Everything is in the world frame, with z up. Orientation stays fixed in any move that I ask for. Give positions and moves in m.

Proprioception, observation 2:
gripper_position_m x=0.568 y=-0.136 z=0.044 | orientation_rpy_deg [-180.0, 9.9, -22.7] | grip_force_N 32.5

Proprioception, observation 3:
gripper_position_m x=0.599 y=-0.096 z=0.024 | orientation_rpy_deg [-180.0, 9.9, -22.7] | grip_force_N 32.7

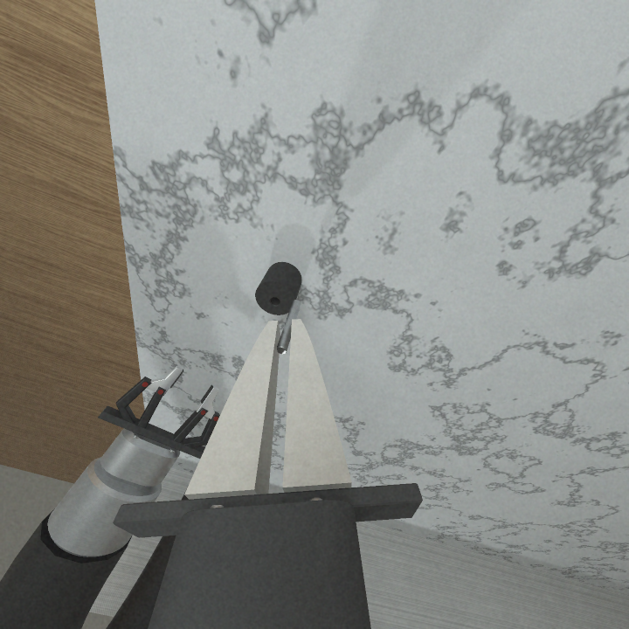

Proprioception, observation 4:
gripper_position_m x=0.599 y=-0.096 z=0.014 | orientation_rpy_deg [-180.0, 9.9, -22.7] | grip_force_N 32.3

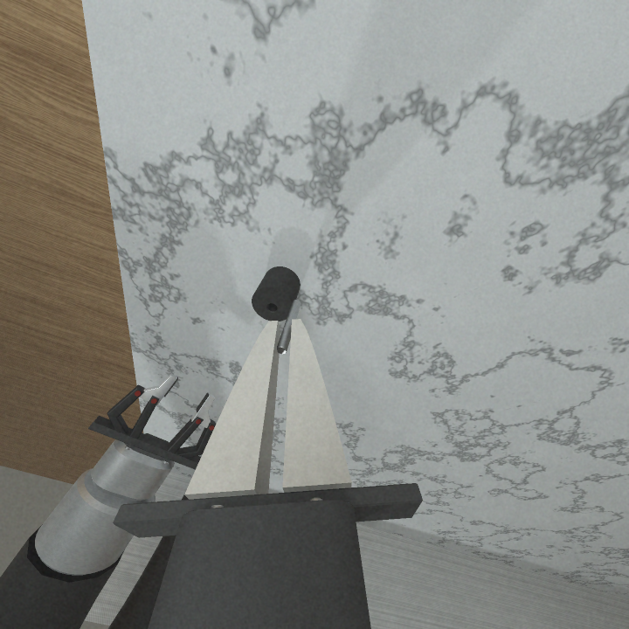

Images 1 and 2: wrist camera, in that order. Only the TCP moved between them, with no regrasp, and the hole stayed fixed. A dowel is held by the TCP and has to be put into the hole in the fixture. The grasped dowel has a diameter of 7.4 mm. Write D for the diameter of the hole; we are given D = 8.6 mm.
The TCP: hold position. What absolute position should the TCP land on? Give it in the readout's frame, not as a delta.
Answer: x=0.599 y=-0.096 z=0.014

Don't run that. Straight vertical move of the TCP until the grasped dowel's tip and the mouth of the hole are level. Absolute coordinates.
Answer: x=0.599 y=-0.096 z=0.014

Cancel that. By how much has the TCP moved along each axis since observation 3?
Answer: x=0.000 y=0.000 z=-0.010
